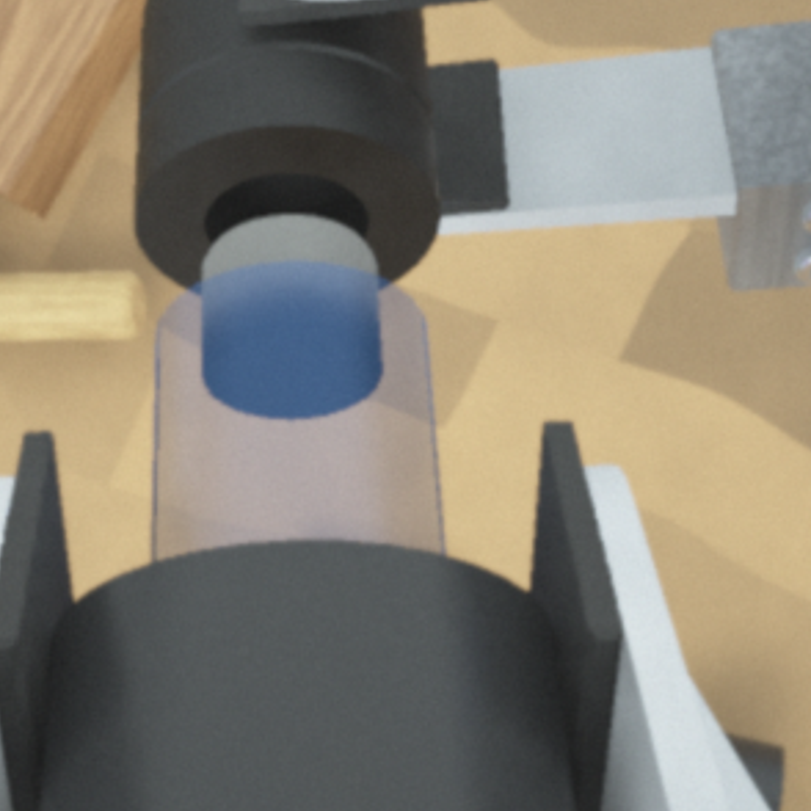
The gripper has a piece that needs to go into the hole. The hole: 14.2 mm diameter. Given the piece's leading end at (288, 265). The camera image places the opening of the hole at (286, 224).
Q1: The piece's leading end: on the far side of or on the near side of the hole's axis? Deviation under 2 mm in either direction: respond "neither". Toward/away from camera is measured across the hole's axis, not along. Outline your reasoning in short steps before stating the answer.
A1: Tip at (288, 265), hole at (286, 224)
Gap along the axis ≈ 9.7 mm
Pushed straight in, it lands at (286, 169)
Its miss has a component of 55.2 px to the near side
Scale that way ≈ 7.31 px/mm
Offset = 55.2 / 7.31 = 7.6 mm
=> near side

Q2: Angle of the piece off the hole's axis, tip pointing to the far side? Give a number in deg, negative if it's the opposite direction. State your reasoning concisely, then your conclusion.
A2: Tip at (288, 265)
30 mm back along its center line: (299, 618)
If it were straight, that would be at (296, 618)
The difference has a component of 0.2 px to the near side
At about 5.94 px/mm, that's 0.2 / 5.94 = 0.0 mm
Its rear end leans asin(0.0 / 30) = 0° that way
=> 0

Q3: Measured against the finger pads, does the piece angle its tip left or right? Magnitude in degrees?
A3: 0°
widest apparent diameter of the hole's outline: 165 px
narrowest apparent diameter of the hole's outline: 99 px
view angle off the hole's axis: 53°
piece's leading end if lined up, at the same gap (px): (288, 318)
